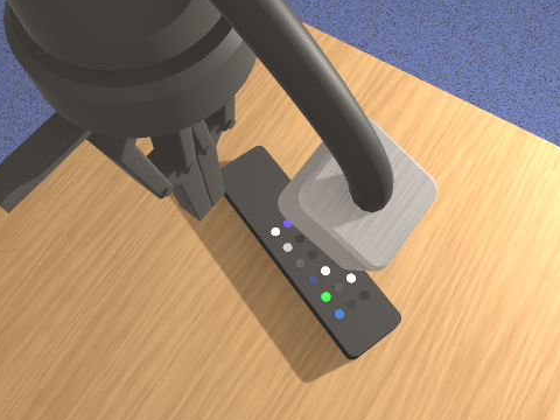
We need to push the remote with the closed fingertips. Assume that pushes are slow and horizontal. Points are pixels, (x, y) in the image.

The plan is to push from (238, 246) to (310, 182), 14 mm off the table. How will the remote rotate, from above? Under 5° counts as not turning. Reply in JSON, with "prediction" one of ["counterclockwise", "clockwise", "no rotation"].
{"prediction": "clockwise"}
